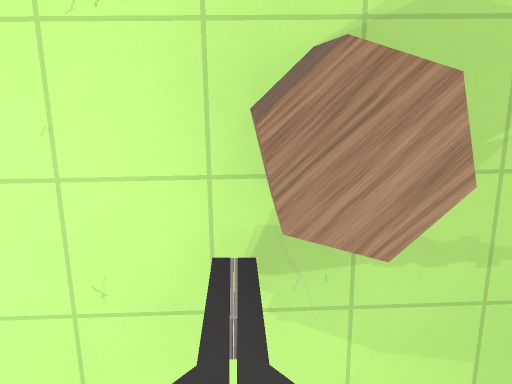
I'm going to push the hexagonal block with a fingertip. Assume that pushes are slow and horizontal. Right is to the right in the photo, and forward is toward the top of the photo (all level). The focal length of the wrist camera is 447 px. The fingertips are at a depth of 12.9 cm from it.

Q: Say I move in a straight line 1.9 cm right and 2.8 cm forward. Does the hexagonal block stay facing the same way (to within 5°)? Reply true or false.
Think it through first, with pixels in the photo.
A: The push goes from [234, 279] to [303, 184].
In the photo, it goes mostly up.
The center of mass is at [347, 142]. Projected to the push's height, it's at [339, 137].
The push's line passes through the center of mass.
Pushing up, through the center of mass, slides it with almost no turn.
Answer: true

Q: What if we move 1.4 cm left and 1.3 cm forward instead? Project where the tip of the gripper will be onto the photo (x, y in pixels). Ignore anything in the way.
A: [184, 239]

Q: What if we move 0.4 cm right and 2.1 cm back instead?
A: [247, 342]

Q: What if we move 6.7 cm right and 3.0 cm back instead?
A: [451, 363]

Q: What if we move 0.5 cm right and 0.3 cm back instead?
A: [251, 287]

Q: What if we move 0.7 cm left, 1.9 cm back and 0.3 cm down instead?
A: [210, 332]
